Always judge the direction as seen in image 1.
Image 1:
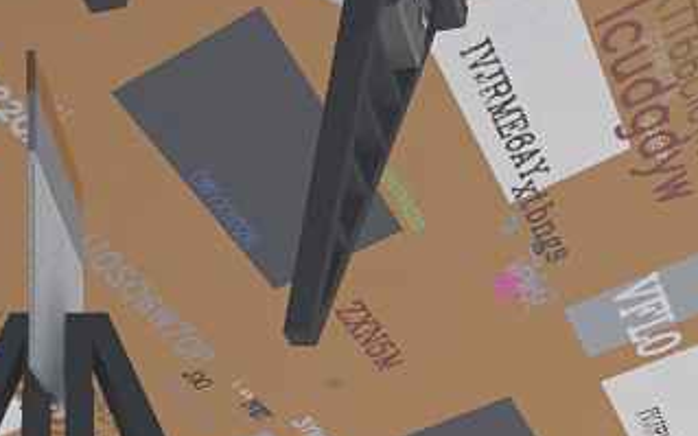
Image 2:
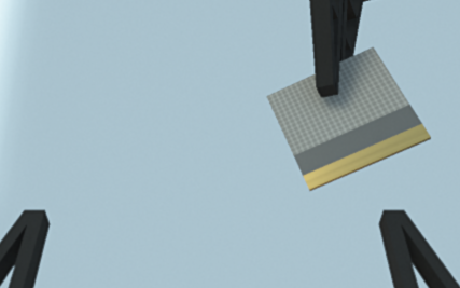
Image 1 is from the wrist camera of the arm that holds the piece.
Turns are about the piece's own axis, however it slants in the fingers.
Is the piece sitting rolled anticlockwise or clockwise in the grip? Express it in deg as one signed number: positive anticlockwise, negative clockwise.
9
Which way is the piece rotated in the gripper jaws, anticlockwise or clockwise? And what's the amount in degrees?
anticlockwise, 9°
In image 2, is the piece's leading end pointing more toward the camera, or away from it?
toward
